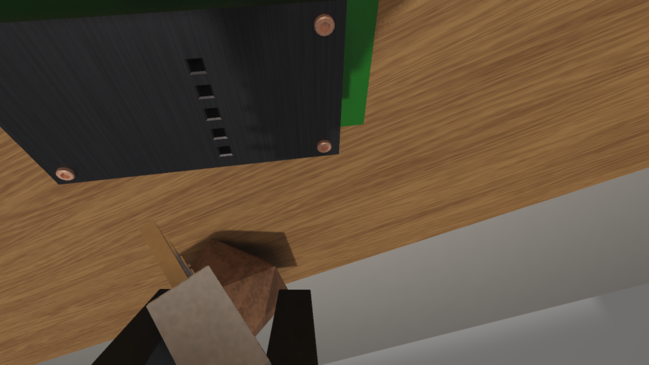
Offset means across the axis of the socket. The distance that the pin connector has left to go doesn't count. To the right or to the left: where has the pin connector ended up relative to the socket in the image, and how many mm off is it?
To the left, 4.4 mm
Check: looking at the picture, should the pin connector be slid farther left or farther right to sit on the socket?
Farther right
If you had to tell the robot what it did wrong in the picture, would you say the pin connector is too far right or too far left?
I'd say it's too far left.
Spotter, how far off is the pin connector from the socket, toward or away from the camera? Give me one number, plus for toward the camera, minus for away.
+2.0 mm
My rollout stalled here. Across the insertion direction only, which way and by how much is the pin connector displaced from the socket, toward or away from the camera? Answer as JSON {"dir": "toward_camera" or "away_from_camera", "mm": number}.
{"dir": "toward_camera", "mm": 2.0}
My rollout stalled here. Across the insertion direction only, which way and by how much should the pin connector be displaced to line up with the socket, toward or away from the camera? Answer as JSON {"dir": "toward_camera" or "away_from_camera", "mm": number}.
{"dir": "away_from_camera", "mm": 2.0}
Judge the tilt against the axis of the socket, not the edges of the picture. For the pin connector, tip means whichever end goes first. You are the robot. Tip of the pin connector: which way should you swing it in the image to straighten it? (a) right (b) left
a
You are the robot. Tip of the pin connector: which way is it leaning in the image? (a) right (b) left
b
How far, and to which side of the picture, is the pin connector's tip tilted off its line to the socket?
30.8° to the left
